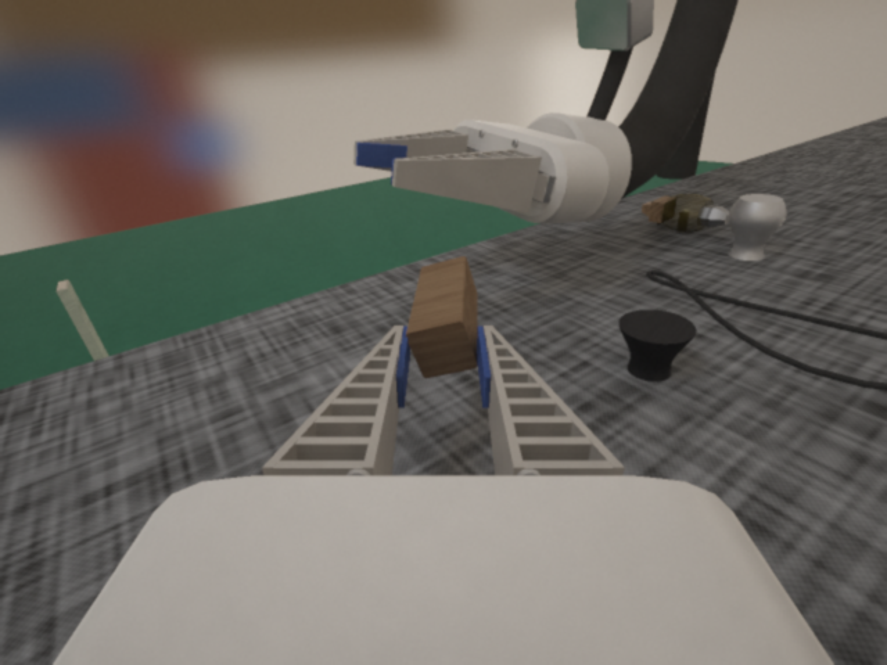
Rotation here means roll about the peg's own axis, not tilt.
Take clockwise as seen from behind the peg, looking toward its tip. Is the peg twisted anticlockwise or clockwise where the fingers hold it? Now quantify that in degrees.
17 deg anticlockwise
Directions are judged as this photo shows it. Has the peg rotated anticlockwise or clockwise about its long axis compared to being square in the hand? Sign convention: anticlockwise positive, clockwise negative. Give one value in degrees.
17
